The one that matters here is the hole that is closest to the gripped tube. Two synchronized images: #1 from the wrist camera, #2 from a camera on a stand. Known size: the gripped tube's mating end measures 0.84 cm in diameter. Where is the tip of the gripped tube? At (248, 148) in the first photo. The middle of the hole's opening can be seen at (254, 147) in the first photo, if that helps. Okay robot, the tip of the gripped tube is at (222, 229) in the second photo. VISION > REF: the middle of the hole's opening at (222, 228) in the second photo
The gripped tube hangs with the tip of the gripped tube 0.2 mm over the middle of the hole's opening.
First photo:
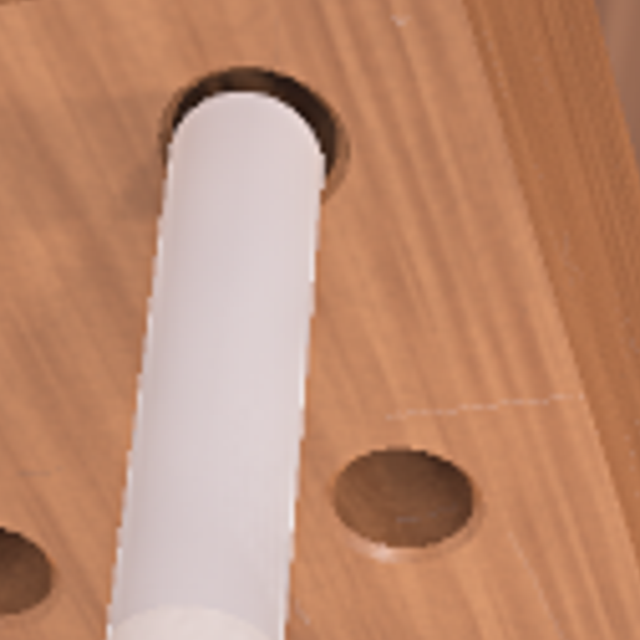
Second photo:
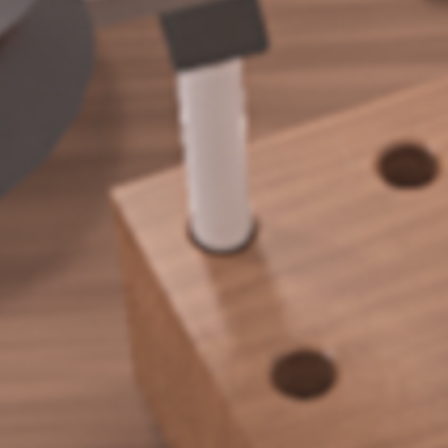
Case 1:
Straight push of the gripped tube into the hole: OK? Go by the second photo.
Yes. It's lined up and straight, so slide it straight in.
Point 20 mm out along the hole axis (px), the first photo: (228, 406)
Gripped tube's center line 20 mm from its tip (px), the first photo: (220, 409)
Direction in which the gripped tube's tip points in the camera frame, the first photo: [0.00, -0.84, 0.55]
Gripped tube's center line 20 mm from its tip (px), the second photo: (214, 132)
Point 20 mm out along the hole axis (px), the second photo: (214, 131)
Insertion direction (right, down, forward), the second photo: [0.00, 0.61, 0.79]
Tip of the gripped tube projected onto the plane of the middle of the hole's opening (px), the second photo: (222, 230)
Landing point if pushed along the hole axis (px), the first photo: (248, 146)
